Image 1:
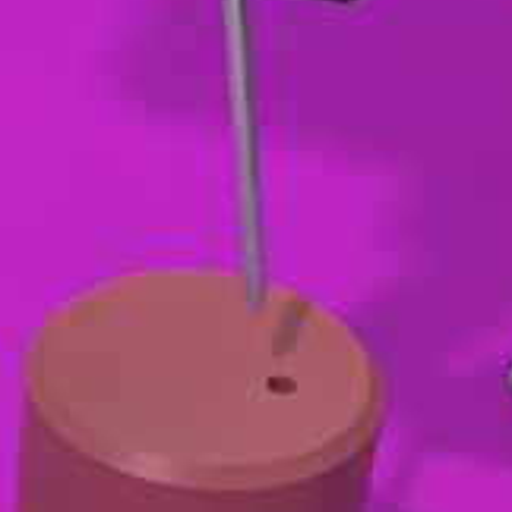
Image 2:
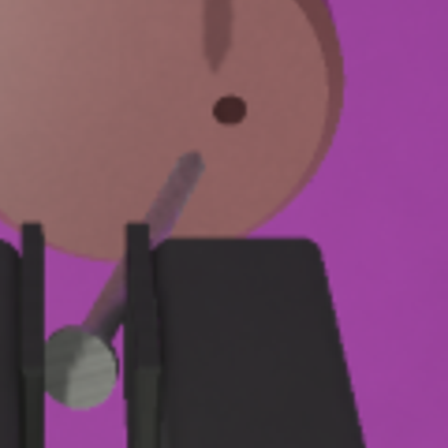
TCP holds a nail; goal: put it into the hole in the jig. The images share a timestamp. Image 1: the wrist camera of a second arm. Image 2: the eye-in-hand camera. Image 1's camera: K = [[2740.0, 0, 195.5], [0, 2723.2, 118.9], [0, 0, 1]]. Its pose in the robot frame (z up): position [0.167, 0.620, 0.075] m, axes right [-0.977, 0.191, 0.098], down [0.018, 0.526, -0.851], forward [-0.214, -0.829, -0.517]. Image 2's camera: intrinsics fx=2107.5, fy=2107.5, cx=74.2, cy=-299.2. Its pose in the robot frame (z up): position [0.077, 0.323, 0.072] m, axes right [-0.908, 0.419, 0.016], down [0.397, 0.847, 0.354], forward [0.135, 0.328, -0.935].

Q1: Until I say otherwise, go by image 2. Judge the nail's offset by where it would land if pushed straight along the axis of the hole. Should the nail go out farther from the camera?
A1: Yes

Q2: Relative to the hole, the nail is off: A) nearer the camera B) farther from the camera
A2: A

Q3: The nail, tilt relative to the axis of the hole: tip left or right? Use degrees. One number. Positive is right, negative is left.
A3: 11.1

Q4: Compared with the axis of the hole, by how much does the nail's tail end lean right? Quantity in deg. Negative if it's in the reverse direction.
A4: -11.1

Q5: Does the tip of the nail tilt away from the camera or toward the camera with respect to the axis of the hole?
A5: away

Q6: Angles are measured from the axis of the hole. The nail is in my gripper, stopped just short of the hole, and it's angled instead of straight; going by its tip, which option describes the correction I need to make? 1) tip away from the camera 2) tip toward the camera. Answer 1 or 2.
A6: 2

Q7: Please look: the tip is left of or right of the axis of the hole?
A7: left

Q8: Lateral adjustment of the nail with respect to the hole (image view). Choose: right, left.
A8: Right

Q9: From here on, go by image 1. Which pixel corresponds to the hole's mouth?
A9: (281, 384)

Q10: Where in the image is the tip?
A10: (257, 319)

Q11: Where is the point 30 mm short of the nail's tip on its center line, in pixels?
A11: (236, 12)

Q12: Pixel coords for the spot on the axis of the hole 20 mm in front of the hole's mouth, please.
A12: (306, 213)

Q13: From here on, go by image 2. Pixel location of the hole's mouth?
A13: (229, 110)

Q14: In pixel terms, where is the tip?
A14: (197, 153)

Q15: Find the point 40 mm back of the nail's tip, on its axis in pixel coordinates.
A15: (94, 336)

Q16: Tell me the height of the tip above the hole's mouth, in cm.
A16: 0.68 cm

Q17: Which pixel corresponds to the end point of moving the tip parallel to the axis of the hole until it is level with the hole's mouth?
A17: (192, 108)

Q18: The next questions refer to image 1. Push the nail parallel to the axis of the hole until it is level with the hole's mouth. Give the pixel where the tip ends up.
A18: (249, 376)

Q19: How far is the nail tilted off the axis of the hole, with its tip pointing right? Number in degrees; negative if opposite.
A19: 11.3

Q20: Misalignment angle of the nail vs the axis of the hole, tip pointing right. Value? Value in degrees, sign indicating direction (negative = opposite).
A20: 11.3
